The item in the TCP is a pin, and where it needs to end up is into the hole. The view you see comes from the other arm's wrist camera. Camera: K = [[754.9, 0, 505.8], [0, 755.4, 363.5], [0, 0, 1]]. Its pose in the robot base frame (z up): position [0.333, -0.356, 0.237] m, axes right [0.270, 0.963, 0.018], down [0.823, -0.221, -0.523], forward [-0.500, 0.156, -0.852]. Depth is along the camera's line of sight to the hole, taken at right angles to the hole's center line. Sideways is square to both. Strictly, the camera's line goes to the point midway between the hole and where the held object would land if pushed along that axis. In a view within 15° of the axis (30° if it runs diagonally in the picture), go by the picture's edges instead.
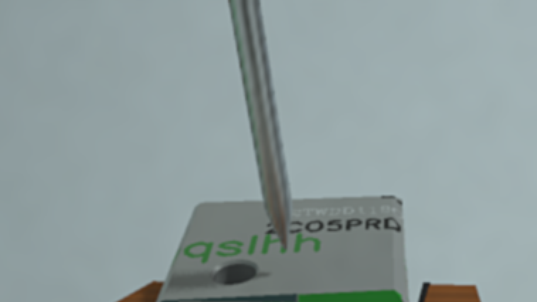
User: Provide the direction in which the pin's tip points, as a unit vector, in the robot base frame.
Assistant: [0.61, -0.09, -0.79]

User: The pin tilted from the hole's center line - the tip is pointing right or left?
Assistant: left

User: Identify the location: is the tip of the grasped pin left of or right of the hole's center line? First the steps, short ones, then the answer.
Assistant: Tip at (285, 248), hole at (234, 271)
Gap along the axis ≈ 2.6 mm
Pushed straight in, it lands at (289, 268)
Its miss has a component of 54.2 px right
Scale that way ≈ 9.08 px/mm
Offset = 54.2 / 9.08 = 6.0 mm
Answer: right

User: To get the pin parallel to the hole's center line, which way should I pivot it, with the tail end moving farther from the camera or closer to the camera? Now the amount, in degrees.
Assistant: 19° closer

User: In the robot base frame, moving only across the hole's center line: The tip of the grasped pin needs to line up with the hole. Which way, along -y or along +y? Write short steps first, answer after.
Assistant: Move right ≈ -6.0 mm, along [-0.05, 0.99, -0.12]
Move farther from the camera ≈ 1.2 mm, along [-0.95, -0.08, -0.31]
y: -6.0 × 0.99 + 1.2 × -0.08 = -6.0 mm
Answer: -y
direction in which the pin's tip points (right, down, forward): [0.06, 0.94, 0.35]
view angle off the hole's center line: 59°
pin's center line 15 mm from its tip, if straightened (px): (261, 118)
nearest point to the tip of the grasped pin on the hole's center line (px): (229, 252)
